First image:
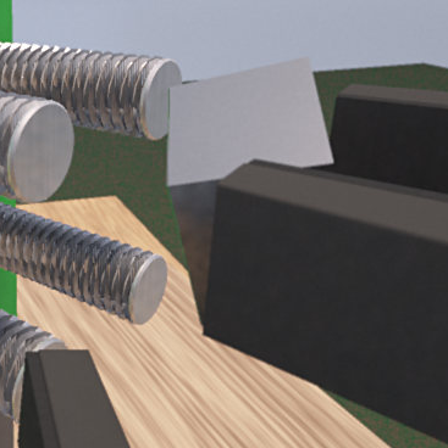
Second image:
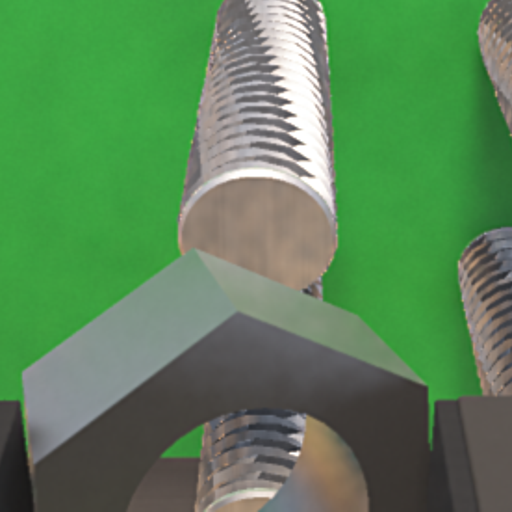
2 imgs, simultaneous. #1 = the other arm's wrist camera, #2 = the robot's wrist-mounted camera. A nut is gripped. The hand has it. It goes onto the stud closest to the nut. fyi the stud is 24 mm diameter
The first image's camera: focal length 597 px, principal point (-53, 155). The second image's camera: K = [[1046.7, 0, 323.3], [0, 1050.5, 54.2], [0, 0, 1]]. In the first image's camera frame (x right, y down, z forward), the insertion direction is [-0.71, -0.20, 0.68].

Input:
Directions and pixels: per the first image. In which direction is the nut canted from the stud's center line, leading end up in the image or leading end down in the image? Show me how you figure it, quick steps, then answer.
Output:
Leading end at (197, 211)
10 mm back along its center line: (261, 203)
If it were straight, that would be at (258, 227)
The difference has a component of 23.7 px up in the image
At about 6.13 px/mm, that's 23.7 / 6.13 = 3.9 mm
Its tail end leans asin(3.9 / 10) = 23° that way, so its leading end points down in the image
Final answer: Down
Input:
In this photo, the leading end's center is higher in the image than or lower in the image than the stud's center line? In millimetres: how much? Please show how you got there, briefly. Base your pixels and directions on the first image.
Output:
Leading end at (197, 211), stud at (45, 153)
Gap along the axis ≈ 35.6 mm
Pushed straight on, it lands at (32, 167)
Its miss has a component of 16.7 px down in the image
Scale that way ≈ 4.63 px/mm
Offset = 16.7 / 4.63 = 3.6 mm
Final answer: Lower, 3.6 mm
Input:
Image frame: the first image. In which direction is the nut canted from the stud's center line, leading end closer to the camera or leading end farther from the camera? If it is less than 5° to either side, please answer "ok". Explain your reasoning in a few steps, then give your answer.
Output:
If it were straight, the nut would be seen about 71° from end-on
It's seen about 81° from end-on
Its tail end leans 81 - 71 = 10° farther from the camera, so its leading end points closer to the camera
Final answer: Closer
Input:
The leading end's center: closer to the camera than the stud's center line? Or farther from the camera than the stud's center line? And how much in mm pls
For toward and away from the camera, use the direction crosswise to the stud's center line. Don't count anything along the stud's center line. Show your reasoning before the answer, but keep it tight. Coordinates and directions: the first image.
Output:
The first image: leading end at (197, 211), stud at (45, 153)
The second image: leading end at (203, 433), stud at (257, 240)
Let g be the gap along the axis, d the offset away from the first image's camera, and s the offset downward in the first image
s ≈ 3.6 mm
In the first image it looks 27.5 mm out along the axis: 0.83 g + 0.55 d - 0.01 s = 27.5
In the second image it looks -4.7 mm across the axis (right is positive): 0.94 d - 0.35 s = -4.7
Solving: g = 35.6 mm, d = -3.7 mm
Final answer: Closer, 3.7 mm
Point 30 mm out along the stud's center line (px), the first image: (179, 185)
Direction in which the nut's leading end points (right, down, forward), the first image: [-0.84, 0.17, 0.51]
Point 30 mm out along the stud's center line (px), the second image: (247, 387)
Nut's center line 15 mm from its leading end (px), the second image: (234, 502)
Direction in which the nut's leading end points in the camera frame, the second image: [-0.32, -0.12, 0.94]
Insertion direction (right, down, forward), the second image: [-0.02, -0.42, 0.91]
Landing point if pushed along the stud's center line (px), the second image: (223, 250)
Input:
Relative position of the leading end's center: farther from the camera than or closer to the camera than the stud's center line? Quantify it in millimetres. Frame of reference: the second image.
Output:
Farther, 2.2 mm
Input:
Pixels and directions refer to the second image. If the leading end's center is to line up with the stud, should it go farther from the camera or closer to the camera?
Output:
Closer
